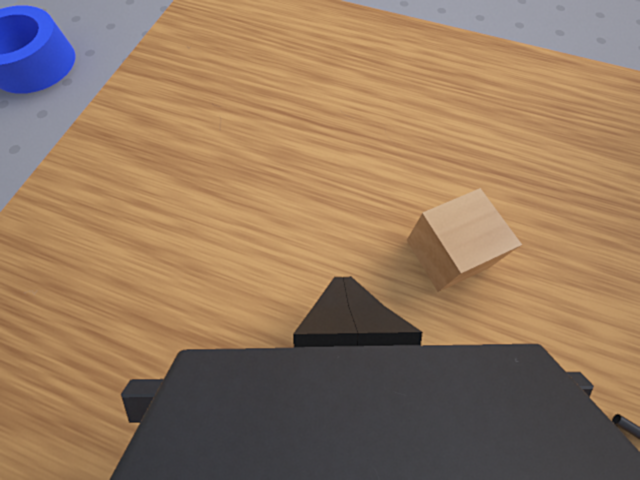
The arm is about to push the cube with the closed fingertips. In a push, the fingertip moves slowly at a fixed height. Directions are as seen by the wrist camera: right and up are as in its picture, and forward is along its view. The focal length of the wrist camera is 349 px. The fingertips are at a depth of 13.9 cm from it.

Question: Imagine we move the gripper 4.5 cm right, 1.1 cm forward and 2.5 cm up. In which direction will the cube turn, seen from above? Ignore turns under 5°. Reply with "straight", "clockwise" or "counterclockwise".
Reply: clockwise
